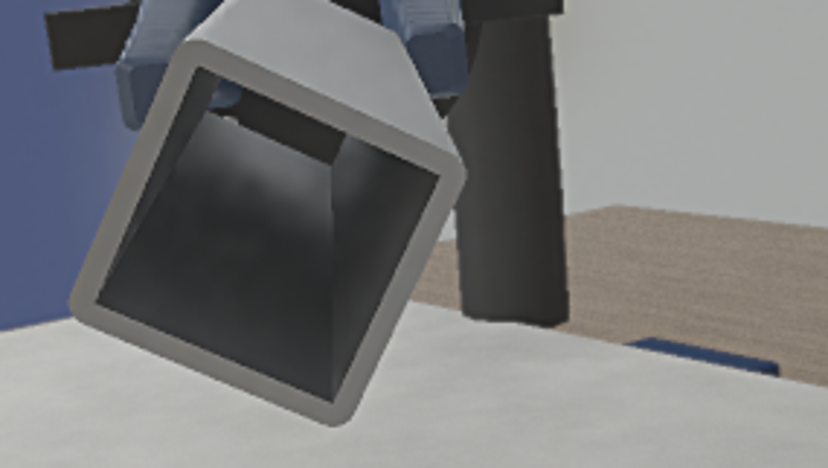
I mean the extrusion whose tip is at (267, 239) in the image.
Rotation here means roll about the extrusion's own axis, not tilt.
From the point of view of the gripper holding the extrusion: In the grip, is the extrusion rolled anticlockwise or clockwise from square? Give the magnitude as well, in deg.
Anticlockwise, 31 degrees

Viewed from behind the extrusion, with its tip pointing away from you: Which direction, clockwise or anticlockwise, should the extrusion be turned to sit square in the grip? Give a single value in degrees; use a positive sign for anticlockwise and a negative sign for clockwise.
-31
